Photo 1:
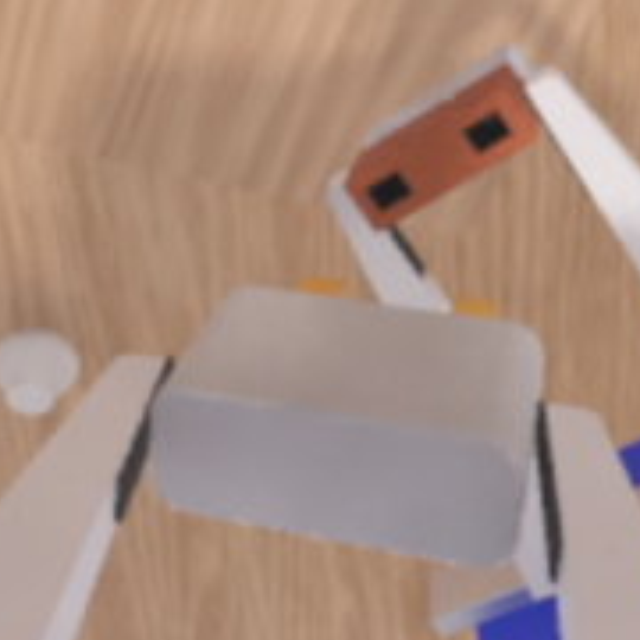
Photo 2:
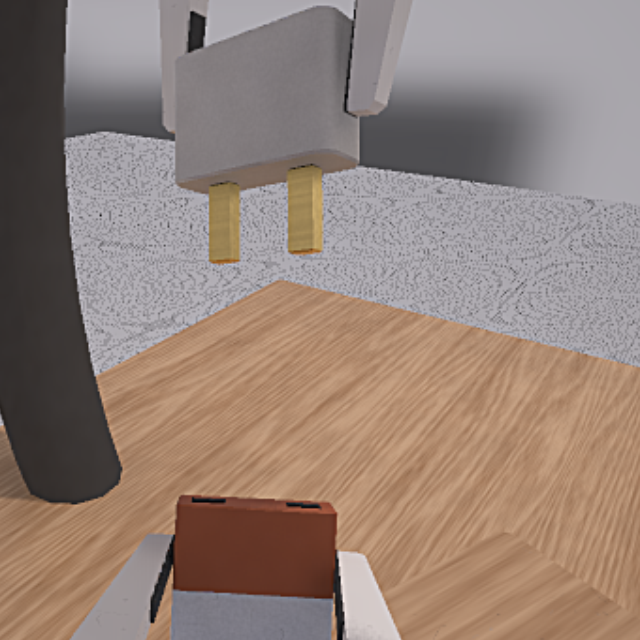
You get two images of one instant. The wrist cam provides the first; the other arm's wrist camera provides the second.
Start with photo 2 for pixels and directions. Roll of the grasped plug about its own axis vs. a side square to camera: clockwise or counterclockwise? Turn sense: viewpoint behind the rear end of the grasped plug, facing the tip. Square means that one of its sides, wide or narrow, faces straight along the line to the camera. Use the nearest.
clockwise
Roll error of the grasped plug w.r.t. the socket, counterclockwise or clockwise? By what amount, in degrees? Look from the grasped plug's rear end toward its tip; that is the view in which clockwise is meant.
clockwise, 37 degrees
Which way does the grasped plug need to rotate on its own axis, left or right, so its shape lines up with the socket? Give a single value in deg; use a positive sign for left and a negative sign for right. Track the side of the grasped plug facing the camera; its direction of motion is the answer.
-37
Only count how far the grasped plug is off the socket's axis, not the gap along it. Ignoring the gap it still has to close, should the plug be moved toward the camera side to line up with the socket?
No
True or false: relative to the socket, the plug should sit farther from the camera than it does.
True
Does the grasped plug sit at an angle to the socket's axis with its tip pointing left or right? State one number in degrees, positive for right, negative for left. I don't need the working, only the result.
3
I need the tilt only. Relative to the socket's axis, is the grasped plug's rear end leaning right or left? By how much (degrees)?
left, 3 degrees
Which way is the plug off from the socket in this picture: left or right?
left
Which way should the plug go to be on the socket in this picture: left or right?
right
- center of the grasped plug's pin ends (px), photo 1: (400, 298)
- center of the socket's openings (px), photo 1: (437, 162)
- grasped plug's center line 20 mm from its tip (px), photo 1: (374, 363)
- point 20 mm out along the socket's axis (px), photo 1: (424, 198)
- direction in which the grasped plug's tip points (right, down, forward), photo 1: [0.30, -0.25, 0.92]
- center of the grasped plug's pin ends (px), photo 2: (263, 258)
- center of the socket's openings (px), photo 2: (255, 502)
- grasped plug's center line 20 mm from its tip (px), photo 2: (262, 169)
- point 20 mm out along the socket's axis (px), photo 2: (259, 417)
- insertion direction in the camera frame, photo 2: [-0.04, 1.00, 0.02]
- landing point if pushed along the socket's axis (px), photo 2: (251, 505)
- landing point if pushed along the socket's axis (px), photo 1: (440, 177)
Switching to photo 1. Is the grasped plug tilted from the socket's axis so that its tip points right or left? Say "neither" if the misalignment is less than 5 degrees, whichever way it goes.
neither
